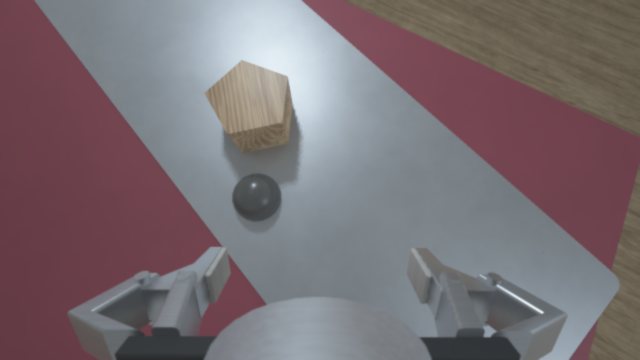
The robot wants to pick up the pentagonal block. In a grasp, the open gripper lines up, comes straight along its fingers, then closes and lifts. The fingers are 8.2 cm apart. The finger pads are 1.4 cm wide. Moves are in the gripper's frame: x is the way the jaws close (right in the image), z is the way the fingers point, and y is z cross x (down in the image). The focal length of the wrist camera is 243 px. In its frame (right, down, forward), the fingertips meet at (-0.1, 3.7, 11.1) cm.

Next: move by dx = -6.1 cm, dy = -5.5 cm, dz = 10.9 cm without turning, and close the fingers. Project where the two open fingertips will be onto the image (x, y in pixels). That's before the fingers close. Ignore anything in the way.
(193, 115) and (295, 116)

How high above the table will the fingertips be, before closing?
2.5 cm

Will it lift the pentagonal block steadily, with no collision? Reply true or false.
true
